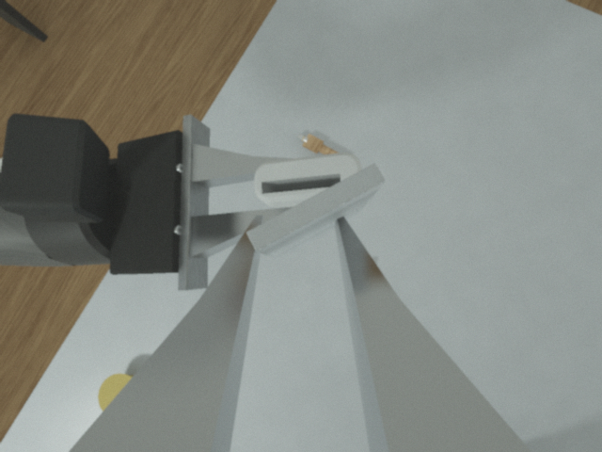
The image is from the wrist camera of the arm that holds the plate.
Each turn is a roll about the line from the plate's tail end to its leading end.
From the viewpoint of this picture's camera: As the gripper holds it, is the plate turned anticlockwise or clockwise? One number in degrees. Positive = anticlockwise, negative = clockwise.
28.4
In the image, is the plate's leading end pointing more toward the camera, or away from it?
Away
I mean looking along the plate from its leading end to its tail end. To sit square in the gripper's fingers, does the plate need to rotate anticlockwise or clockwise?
Anticlockwise
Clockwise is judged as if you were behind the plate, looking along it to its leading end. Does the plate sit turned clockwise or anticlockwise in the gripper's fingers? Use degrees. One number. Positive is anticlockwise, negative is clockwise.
28.4
